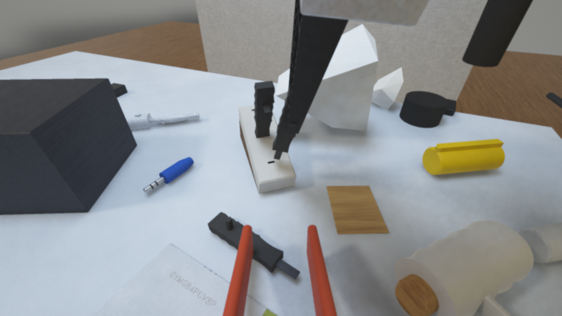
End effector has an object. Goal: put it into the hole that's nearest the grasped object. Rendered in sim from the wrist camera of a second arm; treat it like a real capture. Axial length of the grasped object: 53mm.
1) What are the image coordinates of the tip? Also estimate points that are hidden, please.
[276, 158]
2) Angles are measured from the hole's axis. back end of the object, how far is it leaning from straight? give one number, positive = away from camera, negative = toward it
+2.8°
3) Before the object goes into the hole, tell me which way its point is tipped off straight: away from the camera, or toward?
Toward
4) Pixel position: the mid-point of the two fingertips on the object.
[292, 123]
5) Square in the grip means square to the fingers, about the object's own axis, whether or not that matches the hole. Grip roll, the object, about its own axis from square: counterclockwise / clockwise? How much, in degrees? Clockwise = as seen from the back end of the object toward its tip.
Can't tell exactly from this view: probably between 23.0° clockwise and 22.0° counterclockwise. I'd look again from closer, or from another side.
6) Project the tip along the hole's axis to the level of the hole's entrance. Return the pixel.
[276, 160]
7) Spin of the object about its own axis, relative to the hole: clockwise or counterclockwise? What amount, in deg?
Unclear from this view: somewhere between 51.0° clockwise and 6.0° clockwise. I'd look again from closer, or from another side.
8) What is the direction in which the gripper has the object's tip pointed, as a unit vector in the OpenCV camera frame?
[-0.21, 0.59, 0.78]
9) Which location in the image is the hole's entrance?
[271, 162]
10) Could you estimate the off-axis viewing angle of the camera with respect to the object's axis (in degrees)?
37.8
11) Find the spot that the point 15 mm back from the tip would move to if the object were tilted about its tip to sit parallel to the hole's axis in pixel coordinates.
[278, 144]
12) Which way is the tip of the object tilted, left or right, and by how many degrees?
Left, 6.9 degrees
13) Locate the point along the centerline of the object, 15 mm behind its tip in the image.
[281, 143]
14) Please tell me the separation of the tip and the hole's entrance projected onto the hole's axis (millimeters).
2.5
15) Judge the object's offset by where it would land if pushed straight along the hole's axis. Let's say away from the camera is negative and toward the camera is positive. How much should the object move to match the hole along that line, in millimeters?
+1.5 mm
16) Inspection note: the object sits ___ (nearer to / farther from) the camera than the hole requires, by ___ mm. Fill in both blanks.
Farther from, 1.5 mm
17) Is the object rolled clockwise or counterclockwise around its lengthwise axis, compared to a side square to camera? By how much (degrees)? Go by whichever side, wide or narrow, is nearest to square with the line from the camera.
Hard to tell from this view: somewhere between 11.0° clockwise and 34.0° counterclockwise. I'd look again from closer, or from another side.
